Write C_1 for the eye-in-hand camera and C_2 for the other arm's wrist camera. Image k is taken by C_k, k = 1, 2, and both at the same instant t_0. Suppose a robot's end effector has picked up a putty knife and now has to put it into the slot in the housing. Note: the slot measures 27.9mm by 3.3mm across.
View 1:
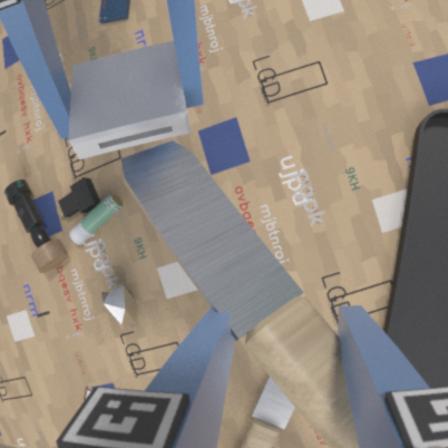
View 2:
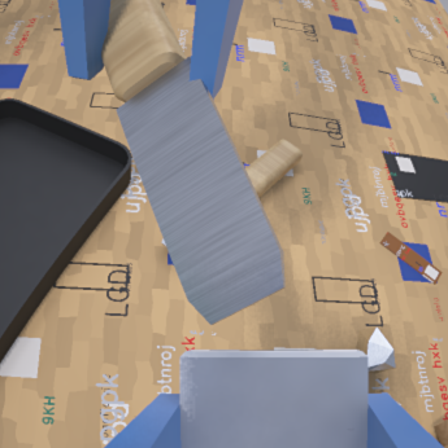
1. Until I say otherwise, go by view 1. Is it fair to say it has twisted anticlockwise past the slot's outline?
No
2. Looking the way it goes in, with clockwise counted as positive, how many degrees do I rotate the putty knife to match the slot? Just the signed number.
-22
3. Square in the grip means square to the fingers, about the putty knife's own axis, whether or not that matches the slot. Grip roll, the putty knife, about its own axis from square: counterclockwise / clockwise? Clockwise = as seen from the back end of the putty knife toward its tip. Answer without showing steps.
clockwise
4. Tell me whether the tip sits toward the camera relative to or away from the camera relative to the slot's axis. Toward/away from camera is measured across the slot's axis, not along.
toward
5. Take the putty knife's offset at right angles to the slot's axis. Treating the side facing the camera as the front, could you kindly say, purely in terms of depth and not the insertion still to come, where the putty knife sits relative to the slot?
In front of it
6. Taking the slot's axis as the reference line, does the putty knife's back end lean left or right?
right
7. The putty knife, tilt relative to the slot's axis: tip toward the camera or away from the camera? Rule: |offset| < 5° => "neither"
neither
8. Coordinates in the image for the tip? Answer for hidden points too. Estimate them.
x=147, y=150
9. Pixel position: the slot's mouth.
x=135, y=137
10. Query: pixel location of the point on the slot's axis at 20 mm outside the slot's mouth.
x=139, y=182
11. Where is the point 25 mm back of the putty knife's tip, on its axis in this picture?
x=186, y=203
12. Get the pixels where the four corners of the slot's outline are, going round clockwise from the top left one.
x=98, y=143, x=171, y=125, x=173, y=131, x=100, y=148
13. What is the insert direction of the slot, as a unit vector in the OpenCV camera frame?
[-0.28, -0.87, 0.42]
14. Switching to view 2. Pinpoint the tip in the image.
x=246, y=306
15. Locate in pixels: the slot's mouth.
x=266, y=350
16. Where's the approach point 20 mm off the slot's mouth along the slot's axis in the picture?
x=266, y=269
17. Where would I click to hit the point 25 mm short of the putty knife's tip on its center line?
x=208, y=216
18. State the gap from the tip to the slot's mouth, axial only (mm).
11 mm
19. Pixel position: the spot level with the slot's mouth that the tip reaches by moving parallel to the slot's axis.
x=246, y=351
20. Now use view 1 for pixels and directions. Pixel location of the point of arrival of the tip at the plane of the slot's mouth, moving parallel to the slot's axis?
x=144, y=127
